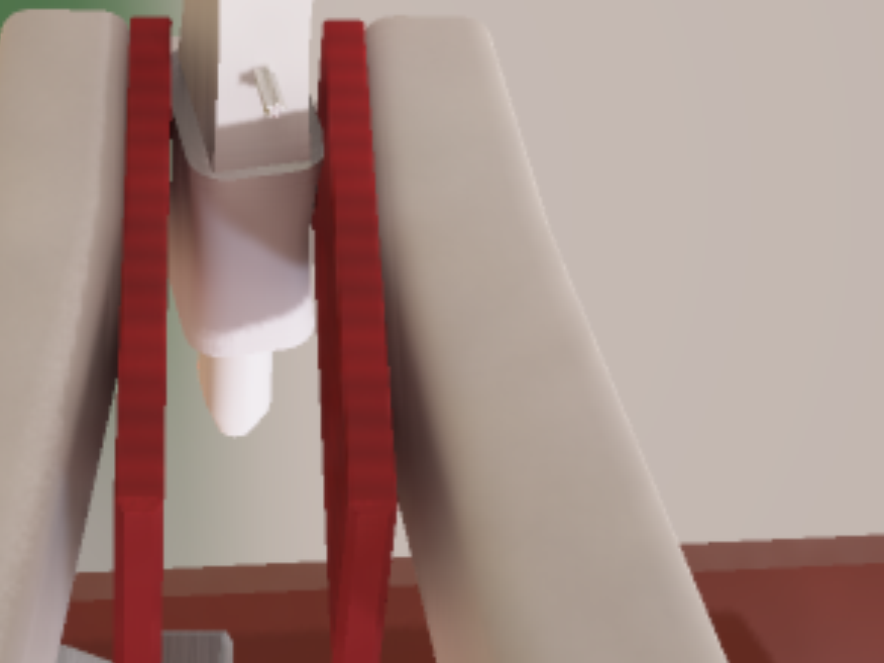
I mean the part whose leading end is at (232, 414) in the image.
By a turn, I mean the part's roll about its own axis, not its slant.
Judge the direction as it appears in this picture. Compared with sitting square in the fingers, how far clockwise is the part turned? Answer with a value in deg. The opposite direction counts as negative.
-12

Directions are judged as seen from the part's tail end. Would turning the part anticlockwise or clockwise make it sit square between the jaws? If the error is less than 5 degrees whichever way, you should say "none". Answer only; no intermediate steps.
Clockwise
